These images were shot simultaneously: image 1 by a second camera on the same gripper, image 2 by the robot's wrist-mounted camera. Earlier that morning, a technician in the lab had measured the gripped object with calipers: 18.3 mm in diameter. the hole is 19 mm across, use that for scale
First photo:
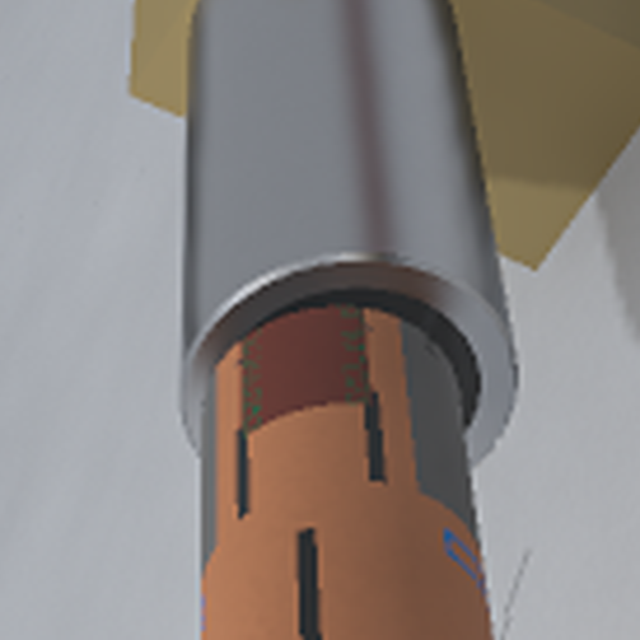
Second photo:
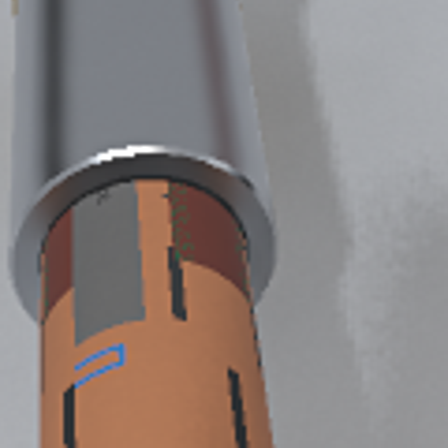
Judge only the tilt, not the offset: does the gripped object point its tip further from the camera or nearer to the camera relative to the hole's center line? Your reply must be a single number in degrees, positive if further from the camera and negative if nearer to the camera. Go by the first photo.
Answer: 0.0

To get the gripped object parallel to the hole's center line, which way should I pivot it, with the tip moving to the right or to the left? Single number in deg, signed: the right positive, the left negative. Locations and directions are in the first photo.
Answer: 0.0

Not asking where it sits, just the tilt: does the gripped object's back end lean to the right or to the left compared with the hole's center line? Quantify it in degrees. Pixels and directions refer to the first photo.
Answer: 0.0°
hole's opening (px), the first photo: (350, 394)
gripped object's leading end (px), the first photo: (331, 405)
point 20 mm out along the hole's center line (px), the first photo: (368, 625)
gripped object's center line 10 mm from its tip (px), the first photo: (338, 516)
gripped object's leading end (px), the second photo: (143, 259)
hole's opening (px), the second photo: (144, 259)
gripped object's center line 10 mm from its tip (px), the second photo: (149, 348)
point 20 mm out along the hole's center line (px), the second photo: (157, 444)
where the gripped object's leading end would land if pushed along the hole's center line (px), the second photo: (142, 245)
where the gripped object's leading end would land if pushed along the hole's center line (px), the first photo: (330, 387)
